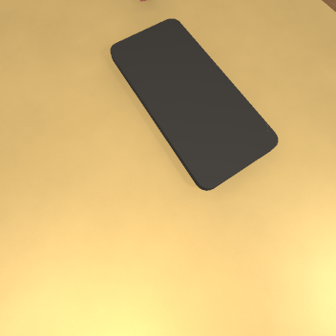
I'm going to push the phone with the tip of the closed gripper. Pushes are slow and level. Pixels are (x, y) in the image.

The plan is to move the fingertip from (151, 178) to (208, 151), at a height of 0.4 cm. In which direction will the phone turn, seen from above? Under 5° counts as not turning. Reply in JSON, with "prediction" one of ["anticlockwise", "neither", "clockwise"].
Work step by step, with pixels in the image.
In the image, it goes mostly right.
The center of mass is at (187, 93).
The push's line passes below the center of mass.
Pushing right, below the center of mass, turns it counterclockwise.
Answer: {"prediction": "anticlockwise"}
